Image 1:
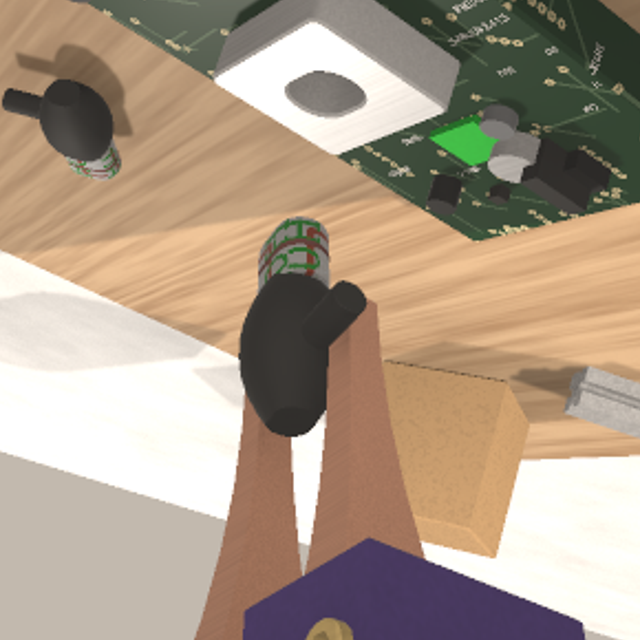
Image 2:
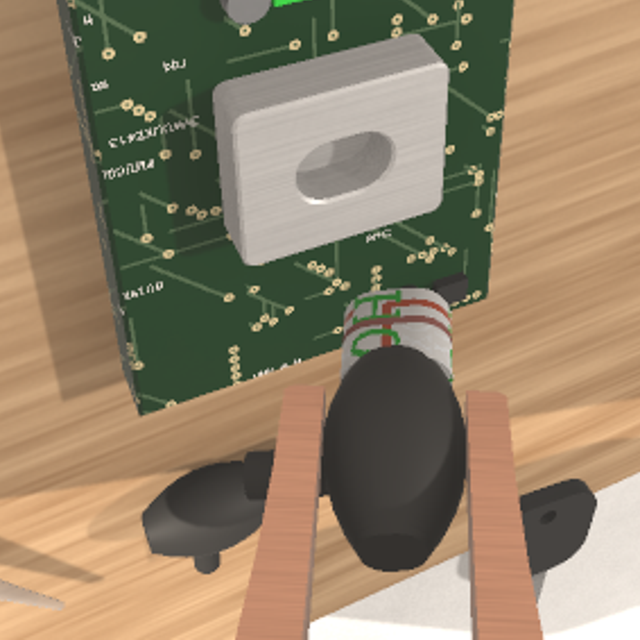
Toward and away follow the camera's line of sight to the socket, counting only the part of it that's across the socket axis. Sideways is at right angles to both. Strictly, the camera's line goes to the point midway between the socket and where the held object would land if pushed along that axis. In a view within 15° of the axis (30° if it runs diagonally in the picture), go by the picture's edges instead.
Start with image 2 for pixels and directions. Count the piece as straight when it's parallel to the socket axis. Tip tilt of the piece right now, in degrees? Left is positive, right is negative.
-24°
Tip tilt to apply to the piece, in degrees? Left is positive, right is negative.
+24°
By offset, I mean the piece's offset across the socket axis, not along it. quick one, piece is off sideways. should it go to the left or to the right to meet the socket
to the right
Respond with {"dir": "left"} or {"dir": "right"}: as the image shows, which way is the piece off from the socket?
{"dir": "left"}
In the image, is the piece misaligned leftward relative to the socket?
Yes
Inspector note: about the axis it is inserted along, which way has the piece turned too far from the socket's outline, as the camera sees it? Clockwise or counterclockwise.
counterclockwise
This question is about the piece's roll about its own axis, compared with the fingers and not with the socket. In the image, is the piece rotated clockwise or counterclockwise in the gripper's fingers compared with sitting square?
counterclockwise
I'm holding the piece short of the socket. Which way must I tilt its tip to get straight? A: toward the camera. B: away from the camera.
A
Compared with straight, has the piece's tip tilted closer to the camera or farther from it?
Farther from the camera.
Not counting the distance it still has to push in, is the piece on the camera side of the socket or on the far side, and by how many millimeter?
On the camera side, 1.9 mm.
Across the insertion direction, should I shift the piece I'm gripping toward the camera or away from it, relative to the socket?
I should shift it away from the camera.
